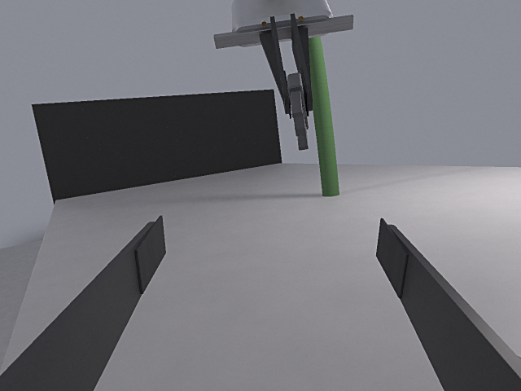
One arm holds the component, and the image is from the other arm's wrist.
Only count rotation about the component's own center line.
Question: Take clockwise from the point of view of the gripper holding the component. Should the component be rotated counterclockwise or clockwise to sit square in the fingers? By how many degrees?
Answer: Counterclockwise, 6°

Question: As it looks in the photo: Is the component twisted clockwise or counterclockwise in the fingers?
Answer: Counterclockwise
